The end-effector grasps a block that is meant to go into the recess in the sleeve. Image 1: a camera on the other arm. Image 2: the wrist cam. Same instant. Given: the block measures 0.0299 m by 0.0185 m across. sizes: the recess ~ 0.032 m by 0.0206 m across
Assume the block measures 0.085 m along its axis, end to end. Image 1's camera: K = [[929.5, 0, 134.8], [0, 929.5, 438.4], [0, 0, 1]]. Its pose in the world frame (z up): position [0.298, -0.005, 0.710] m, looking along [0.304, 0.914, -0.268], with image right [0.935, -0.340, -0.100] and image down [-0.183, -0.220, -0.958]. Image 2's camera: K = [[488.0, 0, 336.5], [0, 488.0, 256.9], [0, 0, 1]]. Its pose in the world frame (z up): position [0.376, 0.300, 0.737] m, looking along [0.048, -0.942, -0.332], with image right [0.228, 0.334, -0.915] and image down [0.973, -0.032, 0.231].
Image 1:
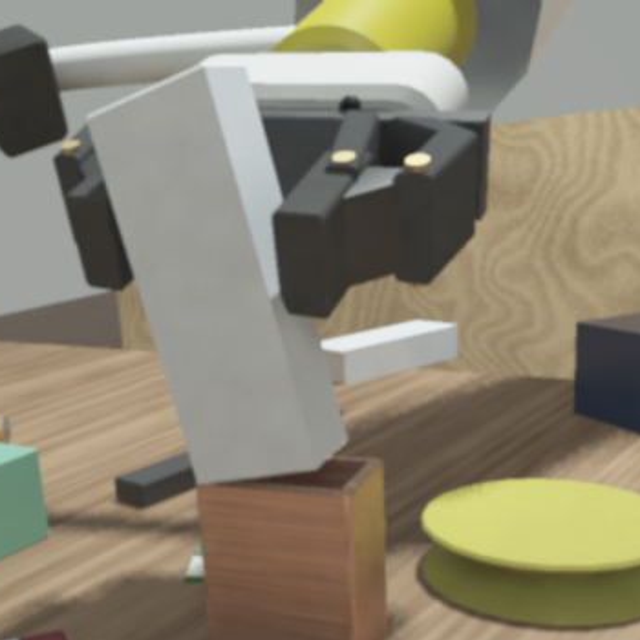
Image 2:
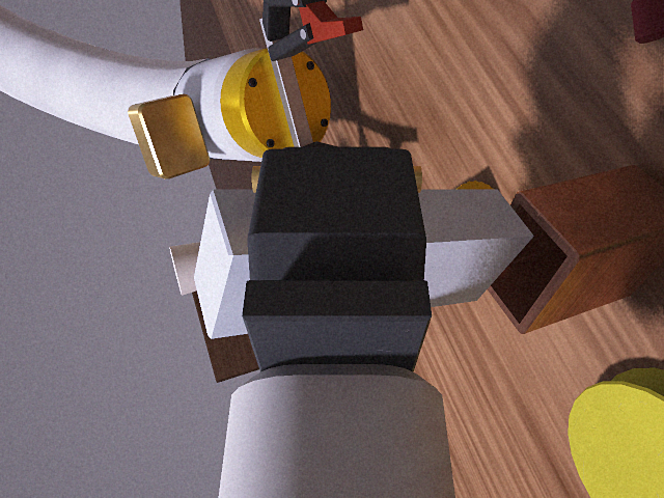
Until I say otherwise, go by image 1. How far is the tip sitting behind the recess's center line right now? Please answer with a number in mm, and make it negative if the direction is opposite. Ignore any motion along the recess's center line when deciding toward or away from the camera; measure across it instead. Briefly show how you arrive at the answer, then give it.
Image 1: tip at [273, 464], recess at [289, 470]
Image 2: tip at [488, 247], recess at [519, 266]
Let g be the gap along the axis, d the offset away from image 1's camera, and s the offset to the right in image 1
s ≈ -3.6 mm
In image 1 it looks 1.5 mm out along the axis: 0.95 g + 0.31 d = 1.5
In image 2 it looks 6.5 mm out along the axis: 0.78 g - 0.49 d + 0.39 s = 6.5
Solving: g = 4.5 mm, d = -9.0 mm
Final answer: -9.0

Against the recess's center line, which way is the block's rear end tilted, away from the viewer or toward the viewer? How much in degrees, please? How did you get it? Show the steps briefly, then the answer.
If it were straight, the block would be seen about 72° from end-on
It's seen about 76° from end-on
Its rear end leans 76 - 72 = 4° away from the viewer, so its tip points toward the viewer
Final answer: 4 deg away

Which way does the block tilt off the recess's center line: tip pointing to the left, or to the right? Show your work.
Tip at [273, 464]
50 mm back along its center line: [211, 249]
If it were straight, that would be at [259, 240]
The difference has a component of 49.1 px to the left
At about 4.68 px/mm, that's 49.1 / 4.68 = 10.5 mm
Its rear end leans asin(10.5 / 50) = 12° that way, so its tip points to the right
Final answer: Right

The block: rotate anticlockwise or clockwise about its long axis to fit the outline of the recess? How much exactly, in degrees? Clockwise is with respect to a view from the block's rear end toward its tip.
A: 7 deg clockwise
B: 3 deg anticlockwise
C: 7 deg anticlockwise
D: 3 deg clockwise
B
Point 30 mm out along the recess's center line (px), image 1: [281, 345]
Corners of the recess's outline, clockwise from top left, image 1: [209, 479], [244, 453], [368, 461], [341, 489]
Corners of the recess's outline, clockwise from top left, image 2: [519, 203], [567, 256], [519, 324], [482, 274]
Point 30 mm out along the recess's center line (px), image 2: [433, 292]
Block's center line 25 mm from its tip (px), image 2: [423, 251]
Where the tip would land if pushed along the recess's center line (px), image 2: [500, 243]
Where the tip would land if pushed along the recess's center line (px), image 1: [274, 483]

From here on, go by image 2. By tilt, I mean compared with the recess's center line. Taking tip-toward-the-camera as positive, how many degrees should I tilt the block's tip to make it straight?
10 degrees

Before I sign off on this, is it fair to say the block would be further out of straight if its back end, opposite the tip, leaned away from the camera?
No
